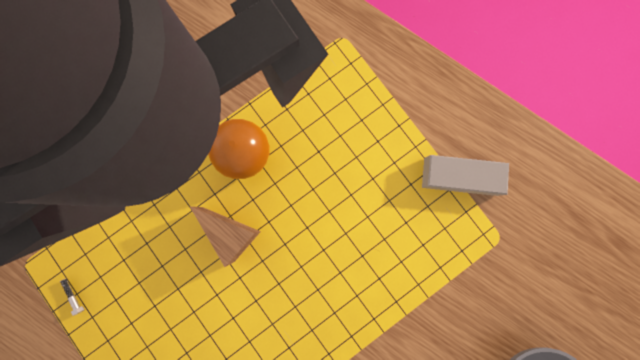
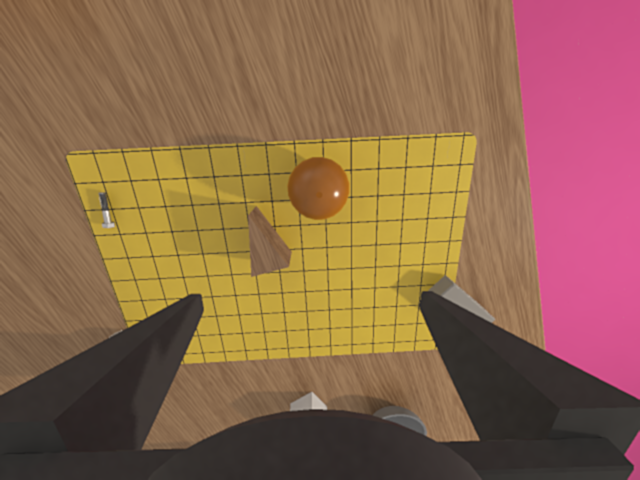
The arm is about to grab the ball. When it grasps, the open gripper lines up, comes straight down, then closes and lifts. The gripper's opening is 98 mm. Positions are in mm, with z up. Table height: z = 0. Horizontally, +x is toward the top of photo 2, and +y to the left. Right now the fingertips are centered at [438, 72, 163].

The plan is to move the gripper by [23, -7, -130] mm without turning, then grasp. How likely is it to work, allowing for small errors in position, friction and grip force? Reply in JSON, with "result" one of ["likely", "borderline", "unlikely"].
{"result": "likely"}
